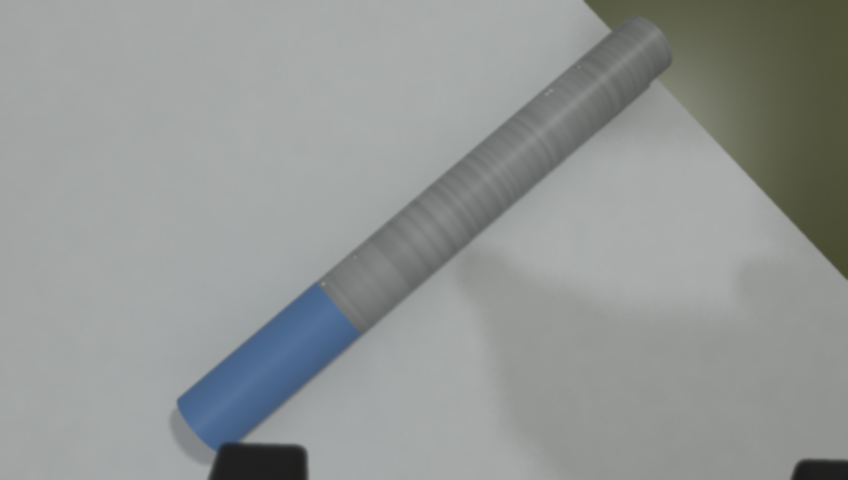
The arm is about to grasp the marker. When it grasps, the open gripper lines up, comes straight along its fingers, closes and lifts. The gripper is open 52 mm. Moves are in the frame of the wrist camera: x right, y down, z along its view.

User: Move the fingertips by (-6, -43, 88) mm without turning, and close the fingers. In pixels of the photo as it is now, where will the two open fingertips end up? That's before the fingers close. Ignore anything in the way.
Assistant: (343, 160) and (568, 168)

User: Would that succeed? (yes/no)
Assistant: no

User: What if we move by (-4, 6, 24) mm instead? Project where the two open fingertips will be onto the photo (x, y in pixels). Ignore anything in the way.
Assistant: (306, 459) and (672, 469)
